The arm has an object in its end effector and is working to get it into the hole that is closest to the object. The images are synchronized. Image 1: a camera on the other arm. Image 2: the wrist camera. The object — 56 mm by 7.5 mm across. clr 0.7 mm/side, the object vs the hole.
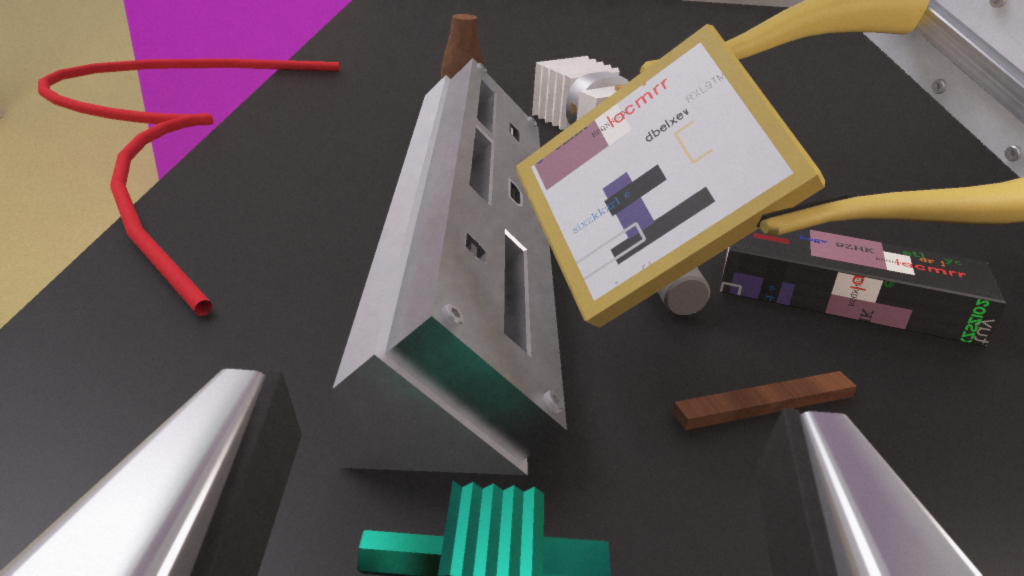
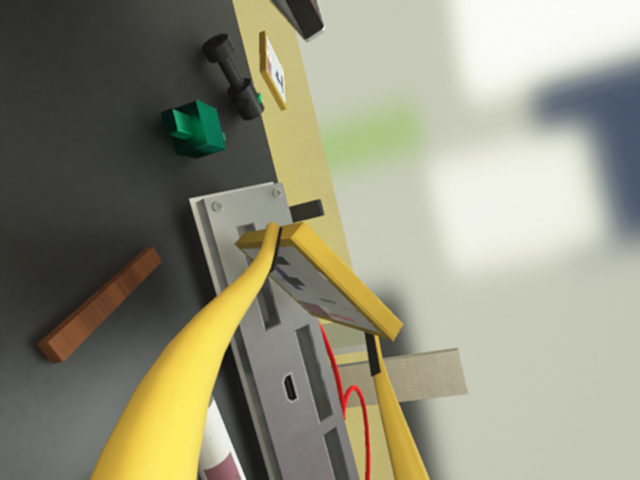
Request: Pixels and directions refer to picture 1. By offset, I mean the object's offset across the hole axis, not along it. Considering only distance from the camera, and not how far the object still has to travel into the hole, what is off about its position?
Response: It is too close to the camera
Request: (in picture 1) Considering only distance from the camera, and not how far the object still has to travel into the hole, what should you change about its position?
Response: Move it farther from the camera
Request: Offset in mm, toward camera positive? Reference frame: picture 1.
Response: 1.4 mm
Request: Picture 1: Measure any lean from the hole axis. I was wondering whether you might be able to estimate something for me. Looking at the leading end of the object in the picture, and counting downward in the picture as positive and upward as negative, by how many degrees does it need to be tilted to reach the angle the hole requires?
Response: +4°
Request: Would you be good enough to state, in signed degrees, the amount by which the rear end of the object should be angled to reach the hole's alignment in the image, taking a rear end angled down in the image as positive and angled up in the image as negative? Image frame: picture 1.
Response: -4°
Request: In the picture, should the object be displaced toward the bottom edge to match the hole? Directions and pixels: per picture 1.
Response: Yes
